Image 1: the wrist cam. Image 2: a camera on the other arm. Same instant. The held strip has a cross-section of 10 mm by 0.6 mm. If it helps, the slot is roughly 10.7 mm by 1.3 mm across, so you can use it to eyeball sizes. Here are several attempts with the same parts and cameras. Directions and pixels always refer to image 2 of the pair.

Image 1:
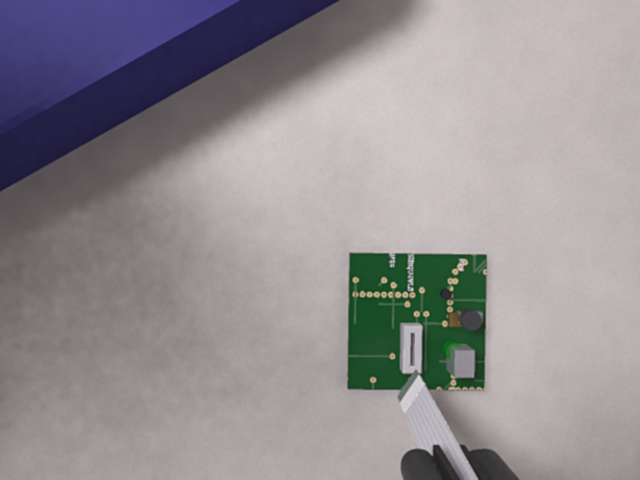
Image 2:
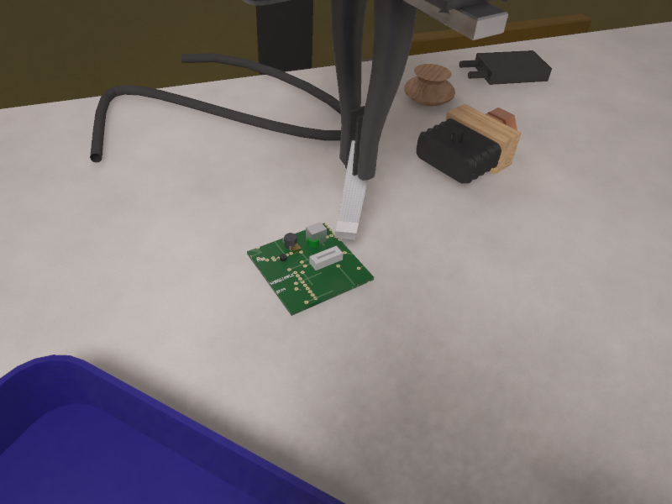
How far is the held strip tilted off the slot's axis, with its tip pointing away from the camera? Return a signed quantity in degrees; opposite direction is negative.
-4
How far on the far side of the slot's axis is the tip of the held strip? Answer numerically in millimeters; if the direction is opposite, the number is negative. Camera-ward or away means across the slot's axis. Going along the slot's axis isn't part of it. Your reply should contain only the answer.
0.8
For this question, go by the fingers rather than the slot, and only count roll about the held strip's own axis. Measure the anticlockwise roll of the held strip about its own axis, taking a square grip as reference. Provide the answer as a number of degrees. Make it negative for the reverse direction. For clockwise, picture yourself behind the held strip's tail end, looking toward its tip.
-31
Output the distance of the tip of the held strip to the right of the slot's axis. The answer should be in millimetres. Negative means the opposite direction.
8.3
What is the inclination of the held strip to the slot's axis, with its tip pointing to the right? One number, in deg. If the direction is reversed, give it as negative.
-5
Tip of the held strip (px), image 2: (344, 238)
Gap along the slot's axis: 10.5 mm

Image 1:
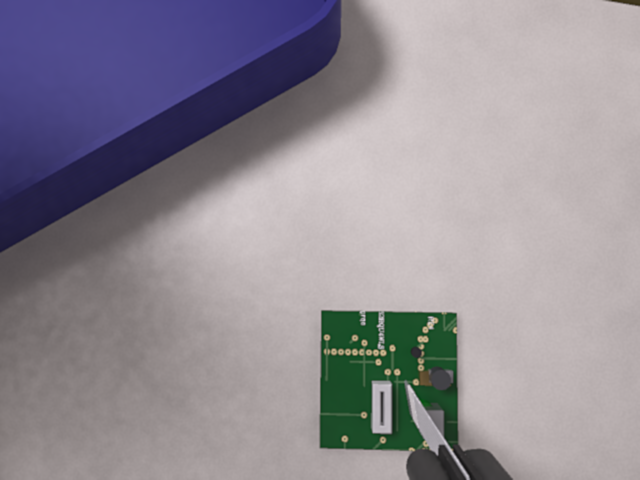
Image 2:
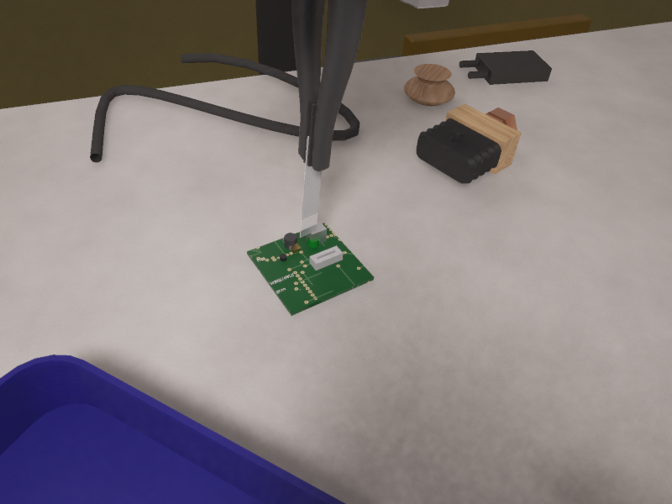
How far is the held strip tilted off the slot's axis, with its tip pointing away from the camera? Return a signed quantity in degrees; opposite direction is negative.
-6
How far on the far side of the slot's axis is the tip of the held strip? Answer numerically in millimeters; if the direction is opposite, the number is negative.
1.8
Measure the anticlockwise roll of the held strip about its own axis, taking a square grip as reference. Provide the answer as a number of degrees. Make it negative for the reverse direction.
11
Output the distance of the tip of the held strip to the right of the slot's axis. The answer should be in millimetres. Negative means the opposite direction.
-9.3
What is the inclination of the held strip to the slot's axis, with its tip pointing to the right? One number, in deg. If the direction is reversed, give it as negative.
-3
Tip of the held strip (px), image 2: (308, 233)
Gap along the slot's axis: 11.3 mm

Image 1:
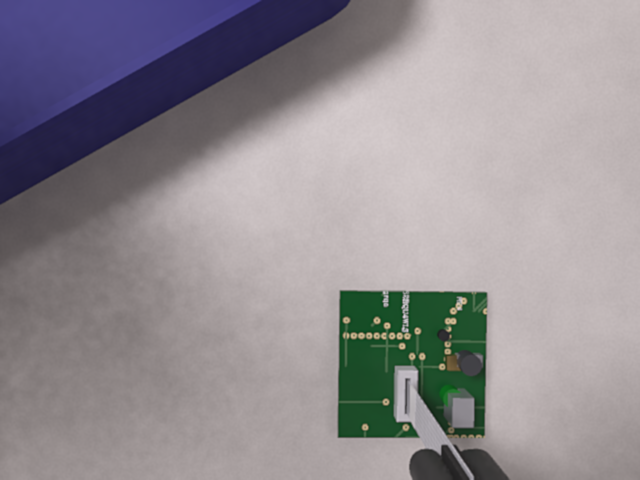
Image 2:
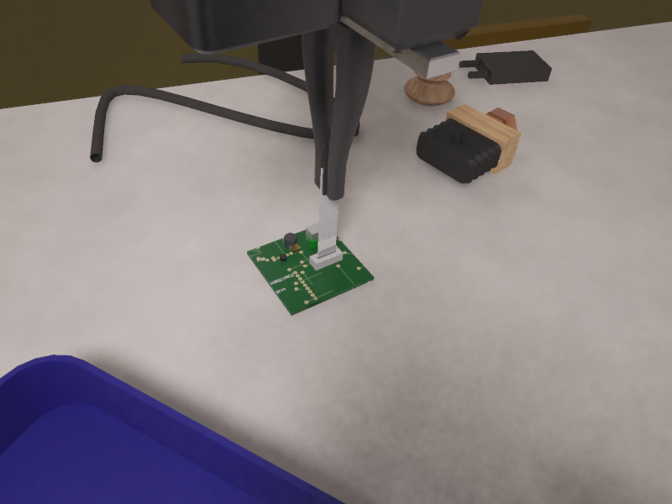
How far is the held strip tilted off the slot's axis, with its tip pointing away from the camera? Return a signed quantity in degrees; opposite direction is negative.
0
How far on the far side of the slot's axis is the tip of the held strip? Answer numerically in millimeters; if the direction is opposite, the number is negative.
0.0
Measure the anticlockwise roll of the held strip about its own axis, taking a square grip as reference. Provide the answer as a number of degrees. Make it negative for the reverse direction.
0
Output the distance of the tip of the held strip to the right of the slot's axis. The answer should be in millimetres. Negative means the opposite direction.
0.0
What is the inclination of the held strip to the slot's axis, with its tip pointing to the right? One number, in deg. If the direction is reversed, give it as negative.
0
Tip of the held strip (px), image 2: (326, 253)
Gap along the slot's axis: 0.2 mm

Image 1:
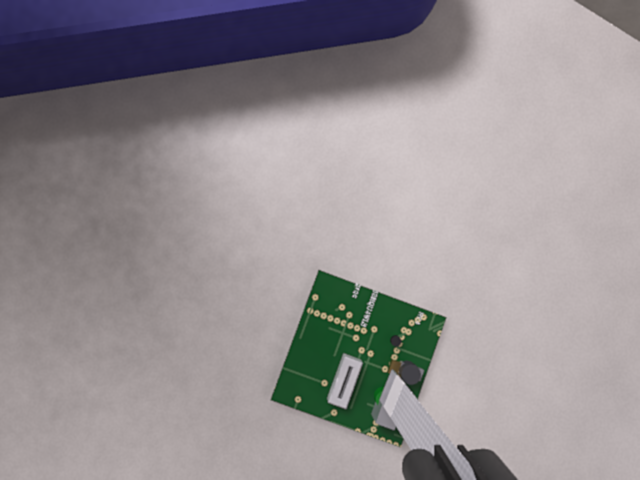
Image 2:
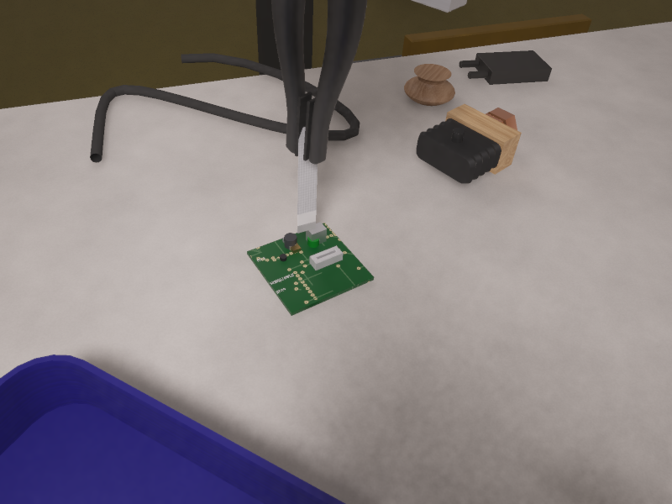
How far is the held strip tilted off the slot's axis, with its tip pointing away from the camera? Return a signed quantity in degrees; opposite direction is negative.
-11
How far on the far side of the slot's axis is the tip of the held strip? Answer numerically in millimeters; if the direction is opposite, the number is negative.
5.1
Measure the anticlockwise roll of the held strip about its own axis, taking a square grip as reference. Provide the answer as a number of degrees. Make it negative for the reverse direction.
-21
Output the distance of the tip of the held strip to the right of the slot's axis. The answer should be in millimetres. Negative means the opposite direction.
-10.2
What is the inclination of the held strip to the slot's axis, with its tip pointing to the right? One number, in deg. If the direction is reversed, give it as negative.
0
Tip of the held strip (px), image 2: (306, 230)
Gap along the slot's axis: 10.4 mm

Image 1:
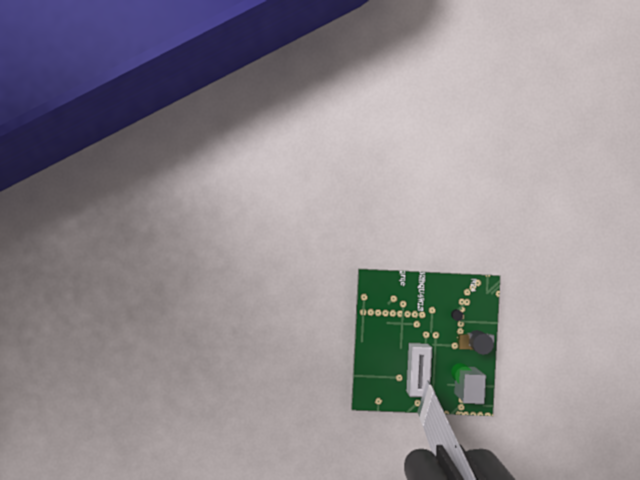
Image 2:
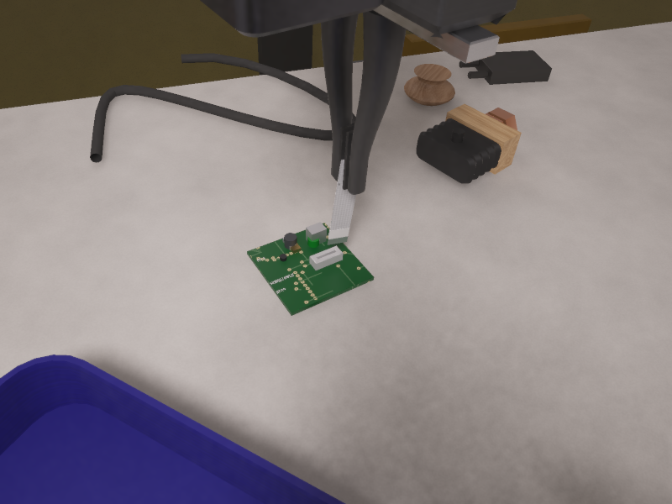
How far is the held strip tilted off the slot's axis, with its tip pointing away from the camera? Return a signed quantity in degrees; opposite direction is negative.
4
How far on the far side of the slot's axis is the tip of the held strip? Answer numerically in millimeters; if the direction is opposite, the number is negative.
2.7
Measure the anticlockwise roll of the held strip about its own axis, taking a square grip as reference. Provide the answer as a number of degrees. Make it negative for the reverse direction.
-15
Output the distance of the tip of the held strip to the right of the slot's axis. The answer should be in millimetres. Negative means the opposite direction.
4.8
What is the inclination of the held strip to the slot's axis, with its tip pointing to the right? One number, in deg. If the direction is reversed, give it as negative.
-4
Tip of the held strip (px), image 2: (337, 243)
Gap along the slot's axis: 5.3 mm

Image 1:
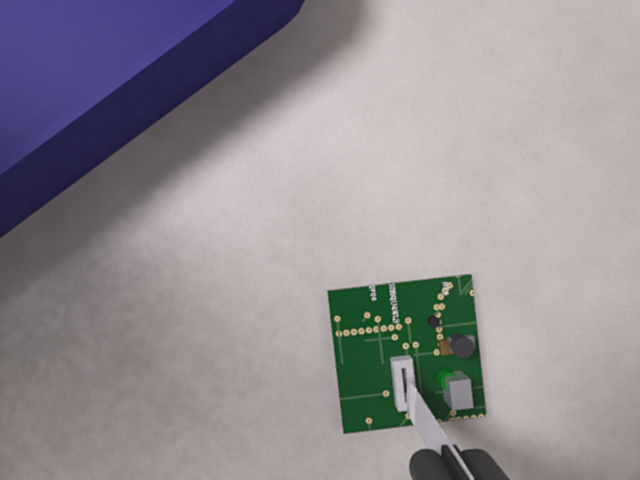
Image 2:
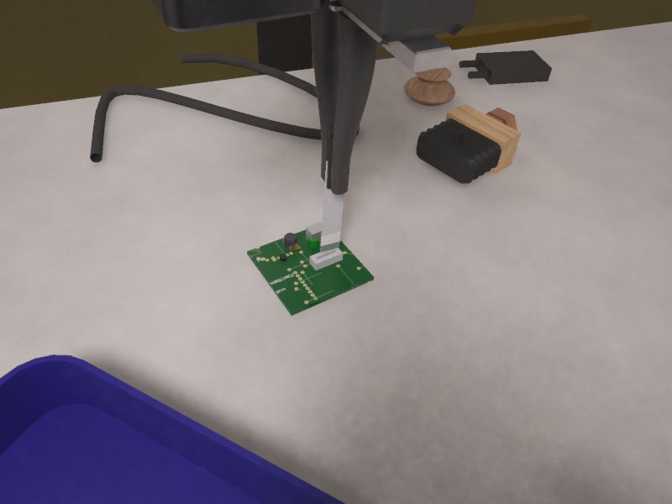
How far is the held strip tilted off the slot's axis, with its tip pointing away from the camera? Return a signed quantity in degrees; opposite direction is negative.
-1
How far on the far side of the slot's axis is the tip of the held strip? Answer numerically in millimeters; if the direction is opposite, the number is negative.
0.7
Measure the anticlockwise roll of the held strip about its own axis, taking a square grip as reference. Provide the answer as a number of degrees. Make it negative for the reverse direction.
0
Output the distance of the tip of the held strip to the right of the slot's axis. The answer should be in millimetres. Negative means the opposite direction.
1.4
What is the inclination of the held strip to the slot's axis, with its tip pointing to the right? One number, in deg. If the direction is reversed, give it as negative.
-1
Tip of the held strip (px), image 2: (329, 249)
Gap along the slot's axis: 2.6 mm
